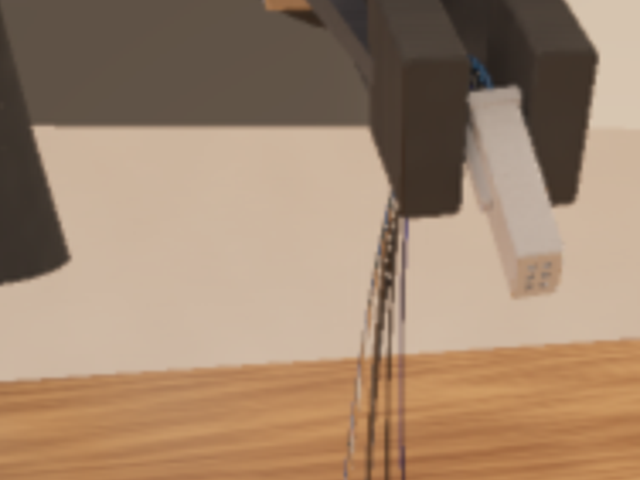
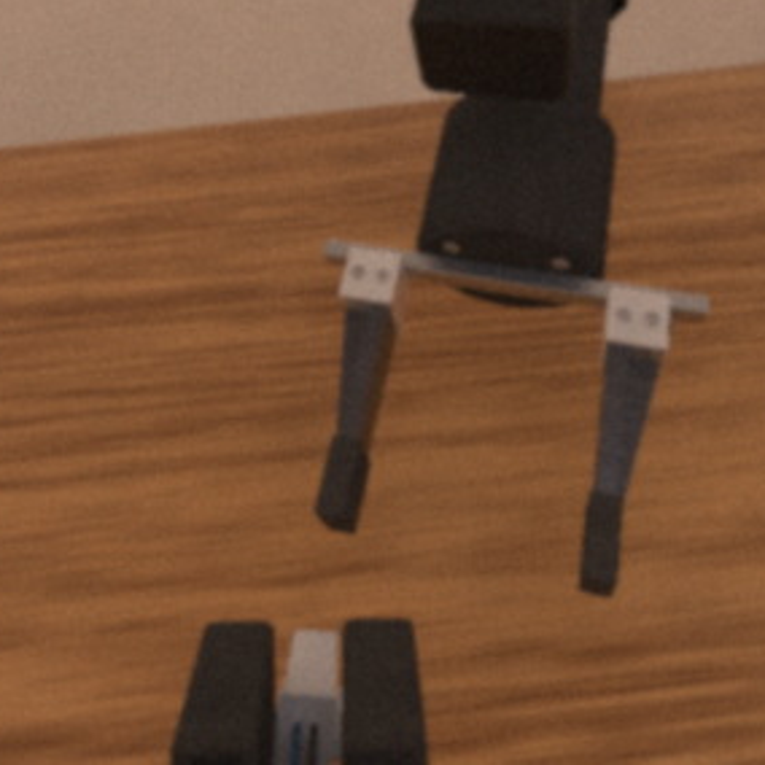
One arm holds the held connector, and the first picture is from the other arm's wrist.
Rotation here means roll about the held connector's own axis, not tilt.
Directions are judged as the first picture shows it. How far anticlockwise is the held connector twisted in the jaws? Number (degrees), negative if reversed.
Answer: 5
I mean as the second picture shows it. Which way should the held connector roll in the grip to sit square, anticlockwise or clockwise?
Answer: Anticlockwise
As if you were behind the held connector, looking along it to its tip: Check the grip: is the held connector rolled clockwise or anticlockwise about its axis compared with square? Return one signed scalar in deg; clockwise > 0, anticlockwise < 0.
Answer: 5
